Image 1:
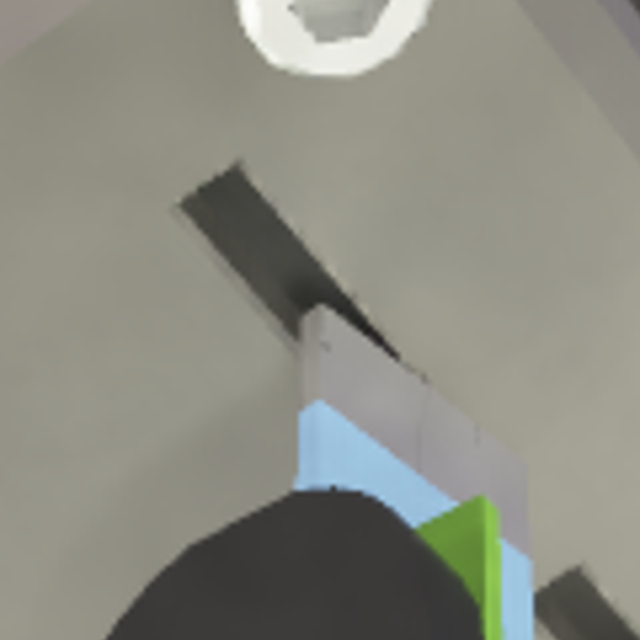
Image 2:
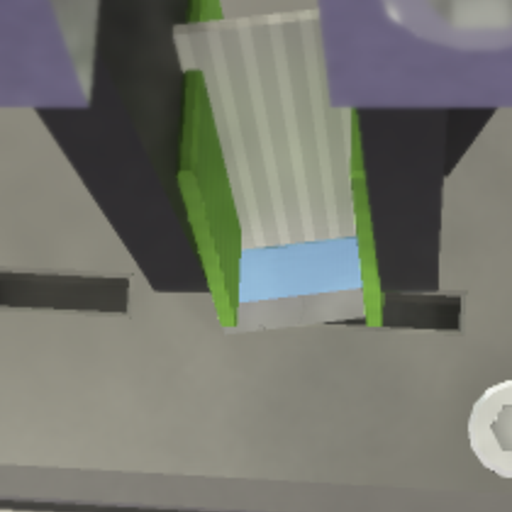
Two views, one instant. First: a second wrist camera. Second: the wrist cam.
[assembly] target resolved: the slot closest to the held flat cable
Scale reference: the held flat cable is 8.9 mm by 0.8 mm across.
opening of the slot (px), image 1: [302, 299]
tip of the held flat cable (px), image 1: [416, 390]
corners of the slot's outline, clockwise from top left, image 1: [179, 210], [237, 169], [420, 384], [365, 423]
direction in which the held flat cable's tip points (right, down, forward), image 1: [0.00, -0.56, 0.83]
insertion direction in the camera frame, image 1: [-0.26, -0.42, 0.87]
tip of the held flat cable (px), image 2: [301, 319]
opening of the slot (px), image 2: [373, 308]
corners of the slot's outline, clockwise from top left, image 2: [289, 286], [461, 295], [459, 330], [286, 321]
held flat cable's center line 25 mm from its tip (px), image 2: [256, 85]
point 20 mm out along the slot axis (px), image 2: [339, 248]
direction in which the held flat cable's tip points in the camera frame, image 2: [0.00, 0.38, 0.93]
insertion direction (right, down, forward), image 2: [0.04, 0.09, 0.99]
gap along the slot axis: 0.0015 m
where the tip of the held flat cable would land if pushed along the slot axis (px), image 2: [304, 322]
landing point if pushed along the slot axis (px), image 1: [403, 362]
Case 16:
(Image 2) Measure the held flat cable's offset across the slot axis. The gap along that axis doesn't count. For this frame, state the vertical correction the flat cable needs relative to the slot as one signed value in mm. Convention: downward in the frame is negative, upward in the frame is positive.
+0.8 mm
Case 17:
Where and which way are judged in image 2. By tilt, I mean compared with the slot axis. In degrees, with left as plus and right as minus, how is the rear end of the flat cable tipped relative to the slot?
-2°
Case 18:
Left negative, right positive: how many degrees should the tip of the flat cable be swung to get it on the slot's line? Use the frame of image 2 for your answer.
2°
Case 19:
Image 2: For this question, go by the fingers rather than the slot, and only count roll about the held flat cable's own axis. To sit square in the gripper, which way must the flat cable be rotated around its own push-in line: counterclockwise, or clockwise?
It must be rotated clockwise, by 8 degrees.
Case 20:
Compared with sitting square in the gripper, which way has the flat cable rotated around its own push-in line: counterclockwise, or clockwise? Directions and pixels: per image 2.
It has rotated counterclockwise, by 8 degrees.
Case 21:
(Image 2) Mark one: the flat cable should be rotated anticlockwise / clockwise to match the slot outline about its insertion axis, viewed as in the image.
clockwise
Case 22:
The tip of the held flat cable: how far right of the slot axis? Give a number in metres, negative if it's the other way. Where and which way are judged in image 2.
-0.0041
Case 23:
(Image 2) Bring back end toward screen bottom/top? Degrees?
Toward screen bottom, 17°
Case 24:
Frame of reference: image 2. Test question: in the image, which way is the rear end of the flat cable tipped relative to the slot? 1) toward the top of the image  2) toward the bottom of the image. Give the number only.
1
